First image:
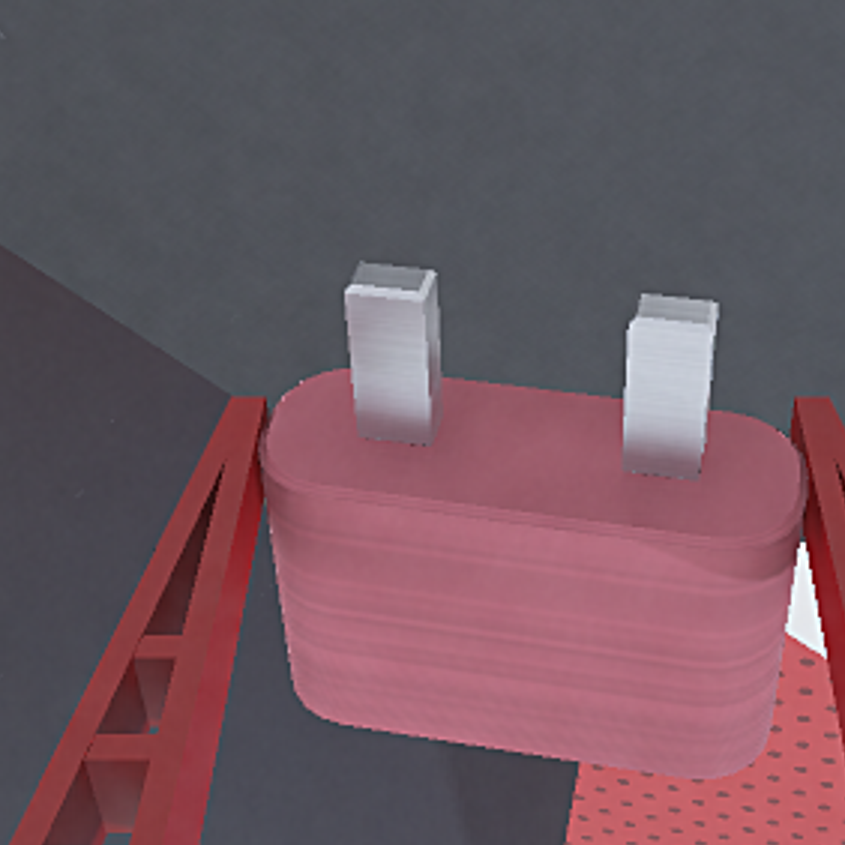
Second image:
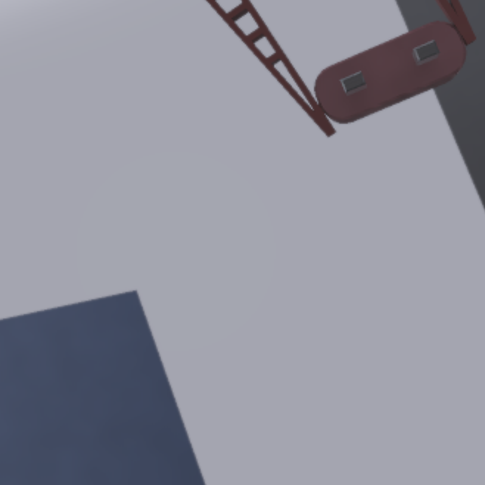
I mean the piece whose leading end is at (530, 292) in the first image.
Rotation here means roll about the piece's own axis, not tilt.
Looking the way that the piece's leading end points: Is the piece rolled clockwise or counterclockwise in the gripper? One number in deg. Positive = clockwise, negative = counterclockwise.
-11.0
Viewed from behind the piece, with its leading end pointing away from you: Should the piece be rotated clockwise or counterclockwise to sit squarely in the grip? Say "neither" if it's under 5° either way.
clockwise
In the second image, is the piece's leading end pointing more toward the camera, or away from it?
toward
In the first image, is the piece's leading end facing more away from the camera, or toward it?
toward
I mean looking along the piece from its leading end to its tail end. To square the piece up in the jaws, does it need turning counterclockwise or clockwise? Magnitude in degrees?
counterclockwise, 11.0°
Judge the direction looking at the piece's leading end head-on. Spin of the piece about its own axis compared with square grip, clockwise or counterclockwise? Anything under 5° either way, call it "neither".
clockwise
